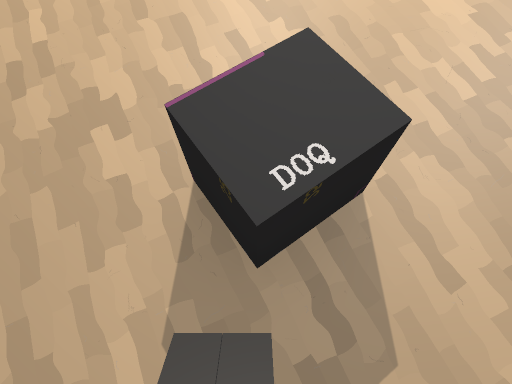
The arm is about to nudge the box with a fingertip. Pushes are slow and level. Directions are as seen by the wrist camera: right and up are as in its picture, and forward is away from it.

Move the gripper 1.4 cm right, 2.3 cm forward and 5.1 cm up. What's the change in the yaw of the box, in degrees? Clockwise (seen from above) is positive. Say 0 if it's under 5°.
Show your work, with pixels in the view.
The push goes from [223, 354] to [269, 182].
In the view, it goes mostly up.
The center of mass is at [281, 156]. Projected to the push's height, it's at [285, 118].
The push's line passes through the center of mass.
Pushing up, through the center of mass, slides it with almost no turn.
Answer: 0
